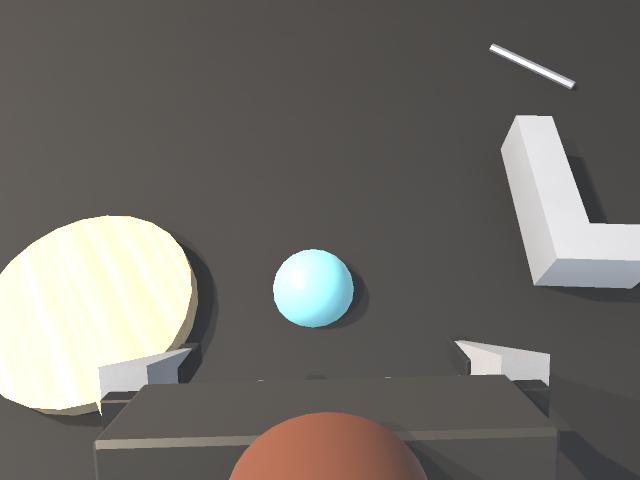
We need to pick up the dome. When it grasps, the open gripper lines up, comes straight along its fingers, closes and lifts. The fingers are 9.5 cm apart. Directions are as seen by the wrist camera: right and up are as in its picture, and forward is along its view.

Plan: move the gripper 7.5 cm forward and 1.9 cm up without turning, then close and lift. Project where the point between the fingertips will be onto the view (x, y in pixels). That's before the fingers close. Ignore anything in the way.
(321, 282)

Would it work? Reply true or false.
true

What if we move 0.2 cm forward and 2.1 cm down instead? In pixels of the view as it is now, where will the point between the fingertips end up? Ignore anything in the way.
(323, 401)

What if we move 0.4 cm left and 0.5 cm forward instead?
(314, 346)
